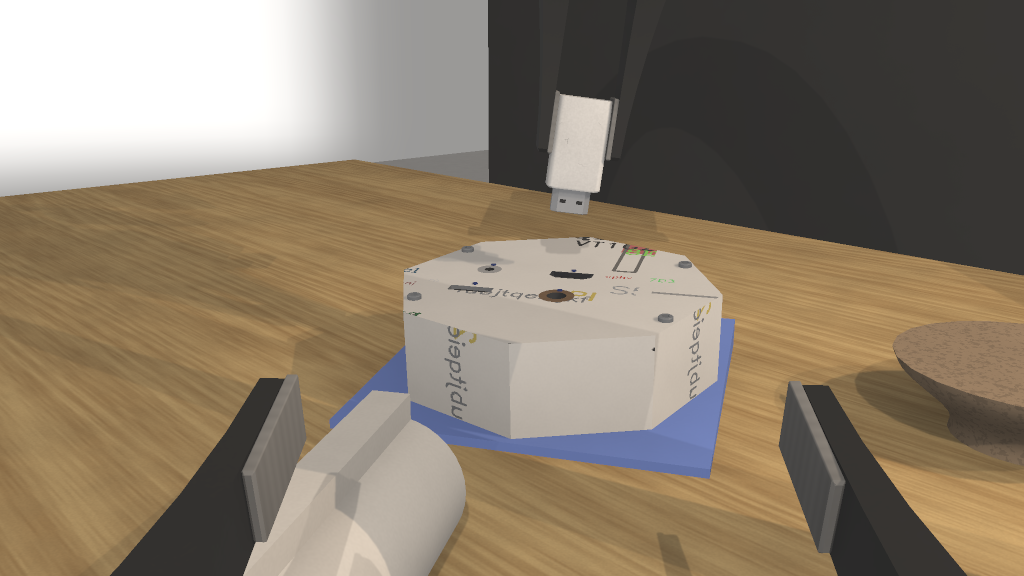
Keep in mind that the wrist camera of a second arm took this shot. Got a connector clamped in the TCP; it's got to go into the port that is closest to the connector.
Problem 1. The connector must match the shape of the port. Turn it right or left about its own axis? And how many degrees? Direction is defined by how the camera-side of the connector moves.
Left, 19 degrees
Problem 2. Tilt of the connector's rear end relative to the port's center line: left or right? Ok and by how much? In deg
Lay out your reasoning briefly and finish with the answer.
Tip at (568, 212)
30 mm back along its center line: (580, 131)
If it were straight, that would be at (568, 132)
The difference has a component of 11.4 px right
At about 2.76 px/mm, that's 11.4 / 2.76 = 4.1 mm
Its rear end leans asin(4.1 / 30) = 8° that way, so its tip points left
Answer: Right, 8 degrees
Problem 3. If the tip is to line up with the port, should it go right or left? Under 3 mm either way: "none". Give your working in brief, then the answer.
Tip at (568, 212), port at (570, 275)
Gap along the axis ≈ 24.8 mm
Pushed straight in, it lands at (568, 275)
Its miss has a component of 2.4 px left
Scale that way ≈ 2.62 px/mm
Offset = 2.4 / 2.62 = 0.9 mm
Answer: none
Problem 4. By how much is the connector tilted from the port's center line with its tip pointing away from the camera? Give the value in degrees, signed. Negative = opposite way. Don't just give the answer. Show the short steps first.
If it were straight, the connector would be seen about 75° from end-on
It's seen about 81° from end-on
Its rear end leans 81 - 75 = 6° away from the camera, so its tip points toward the camera
Answer: -6
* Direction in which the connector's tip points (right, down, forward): [-0.13, 0.96, 0.24]
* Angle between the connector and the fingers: 0 degrees
